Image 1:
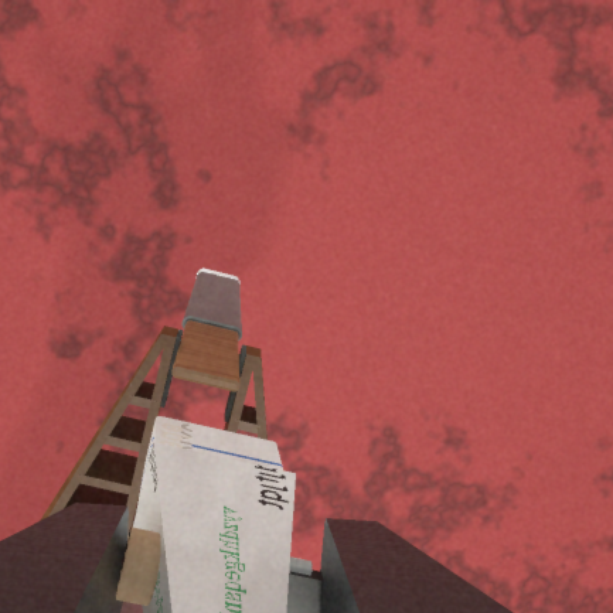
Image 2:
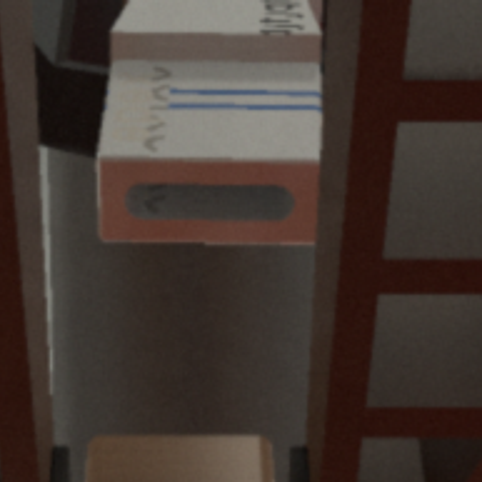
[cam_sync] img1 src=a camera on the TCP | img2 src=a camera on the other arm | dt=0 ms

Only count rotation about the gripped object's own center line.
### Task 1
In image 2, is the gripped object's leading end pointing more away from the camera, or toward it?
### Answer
toward
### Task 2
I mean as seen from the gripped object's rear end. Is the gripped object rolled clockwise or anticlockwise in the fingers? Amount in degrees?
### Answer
clockwise, 11 degrees
